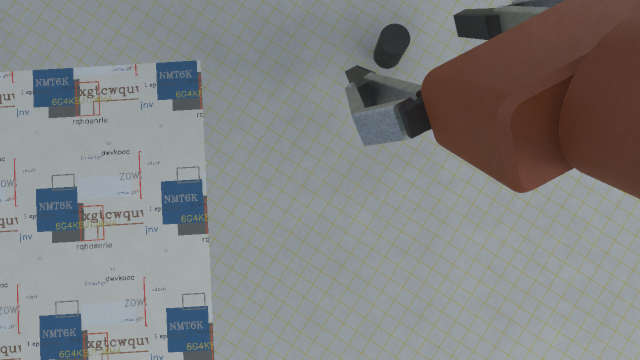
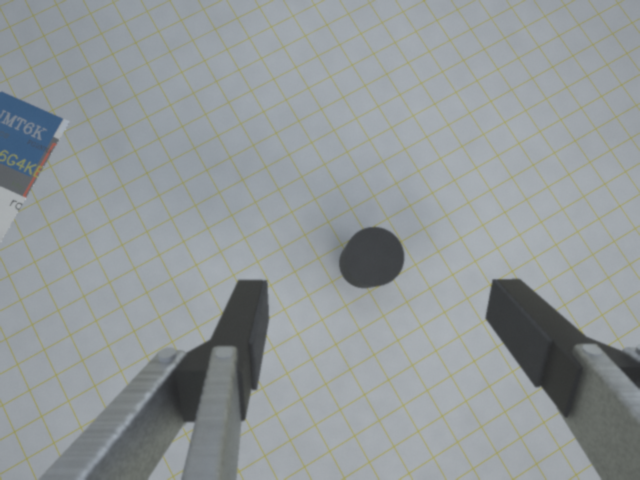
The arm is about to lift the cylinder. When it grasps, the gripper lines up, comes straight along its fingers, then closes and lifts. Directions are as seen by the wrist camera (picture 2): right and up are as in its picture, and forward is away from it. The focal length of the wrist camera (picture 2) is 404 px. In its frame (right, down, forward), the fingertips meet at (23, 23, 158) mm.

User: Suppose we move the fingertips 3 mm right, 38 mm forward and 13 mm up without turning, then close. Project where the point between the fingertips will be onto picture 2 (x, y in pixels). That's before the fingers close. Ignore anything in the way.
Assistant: (374, 260)

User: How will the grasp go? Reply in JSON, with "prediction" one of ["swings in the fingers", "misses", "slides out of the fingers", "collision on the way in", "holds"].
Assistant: {"prediction": "holds"}

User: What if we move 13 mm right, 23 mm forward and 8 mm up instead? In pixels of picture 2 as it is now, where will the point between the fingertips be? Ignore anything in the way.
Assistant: (399, 272)
